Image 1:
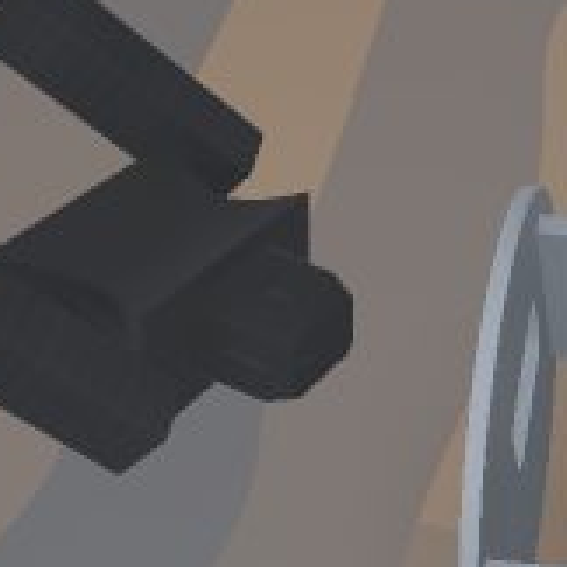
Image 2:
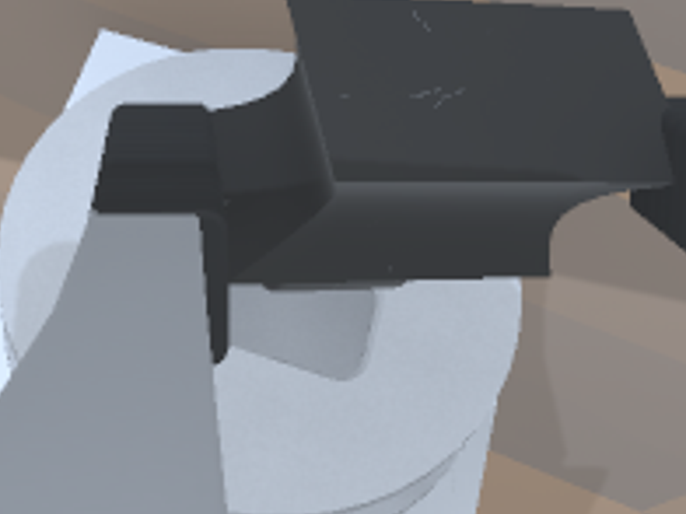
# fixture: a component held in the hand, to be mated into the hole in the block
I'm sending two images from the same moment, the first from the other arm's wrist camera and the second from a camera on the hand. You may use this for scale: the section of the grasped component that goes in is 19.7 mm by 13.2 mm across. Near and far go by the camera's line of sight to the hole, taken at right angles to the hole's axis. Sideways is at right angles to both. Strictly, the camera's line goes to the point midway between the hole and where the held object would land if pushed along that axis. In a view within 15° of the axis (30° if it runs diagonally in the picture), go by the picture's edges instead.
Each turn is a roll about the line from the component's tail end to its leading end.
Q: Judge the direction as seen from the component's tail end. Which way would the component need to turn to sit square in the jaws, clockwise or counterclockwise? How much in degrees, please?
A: Clockwise, 10°
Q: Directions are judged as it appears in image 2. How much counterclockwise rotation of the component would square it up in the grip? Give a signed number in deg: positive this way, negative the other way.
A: -10
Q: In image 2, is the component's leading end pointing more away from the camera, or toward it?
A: Away
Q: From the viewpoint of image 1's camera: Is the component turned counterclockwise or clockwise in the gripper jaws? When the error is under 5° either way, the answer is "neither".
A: Clockwise
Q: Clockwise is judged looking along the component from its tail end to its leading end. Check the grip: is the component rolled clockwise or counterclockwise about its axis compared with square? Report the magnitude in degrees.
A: Counterclockwise, 10°
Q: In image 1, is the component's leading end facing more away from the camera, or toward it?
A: Toward
